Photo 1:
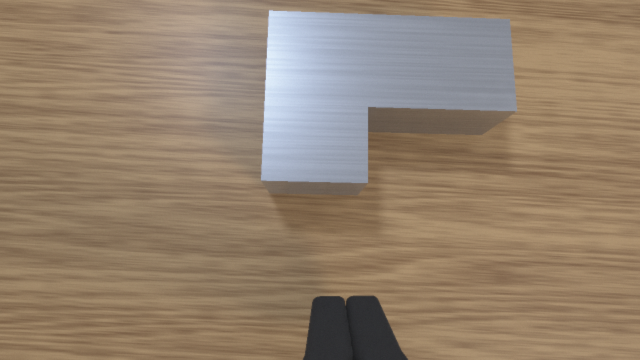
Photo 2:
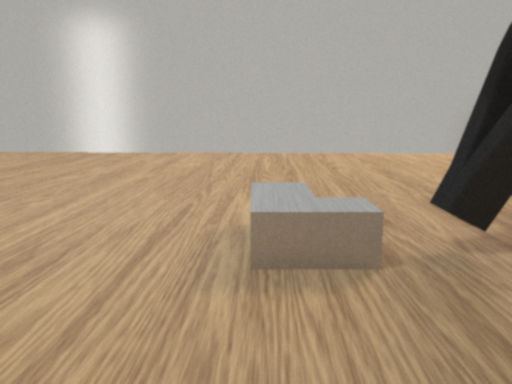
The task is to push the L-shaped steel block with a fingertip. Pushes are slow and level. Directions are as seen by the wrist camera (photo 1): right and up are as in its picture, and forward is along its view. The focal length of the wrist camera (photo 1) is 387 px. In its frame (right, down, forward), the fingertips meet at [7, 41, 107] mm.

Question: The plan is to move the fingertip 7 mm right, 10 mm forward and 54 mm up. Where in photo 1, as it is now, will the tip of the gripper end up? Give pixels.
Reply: [365, 138]

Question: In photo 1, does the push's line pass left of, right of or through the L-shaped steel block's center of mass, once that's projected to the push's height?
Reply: Through it

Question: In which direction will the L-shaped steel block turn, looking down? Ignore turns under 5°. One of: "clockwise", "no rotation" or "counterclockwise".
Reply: no rotation

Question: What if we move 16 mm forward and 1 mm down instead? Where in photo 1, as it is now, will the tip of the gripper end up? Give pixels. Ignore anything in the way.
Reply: [341, 313]

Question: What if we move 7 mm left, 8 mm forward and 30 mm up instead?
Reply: [318, 217]
